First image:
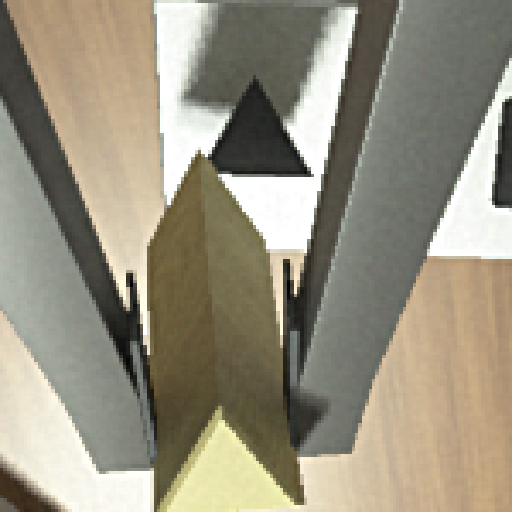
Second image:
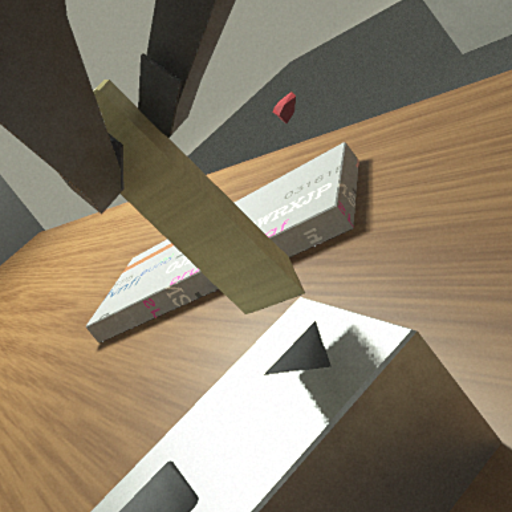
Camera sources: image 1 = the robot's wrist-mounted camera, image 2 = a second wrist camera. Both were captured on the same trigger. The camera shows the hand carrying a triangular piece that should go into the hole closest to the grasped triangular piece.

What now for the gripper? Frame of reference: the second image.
Tilt the triangular piece's tail end 7° right and 3° to the far side, pivoting on its tip. Roll it 3° clockwise, as seen from its tail end. Move the triangular piece 5 mm left and 7 mm to the near side. Then slide it straight in.
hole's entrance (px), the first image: (255, 144)
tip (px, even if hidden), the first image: (203, 209)
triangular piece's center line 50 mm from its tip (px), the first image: (219, 398)
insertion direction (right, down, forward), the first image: [0.04, -0.69, 0.72]
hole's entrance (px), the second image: (302, 353)
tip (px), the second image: (281, 289)
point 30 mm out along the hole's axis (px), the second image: (225, 254)
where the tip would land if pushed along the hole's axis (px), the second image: (310, 326)
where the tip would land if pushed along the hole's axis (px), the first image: (210, 172)
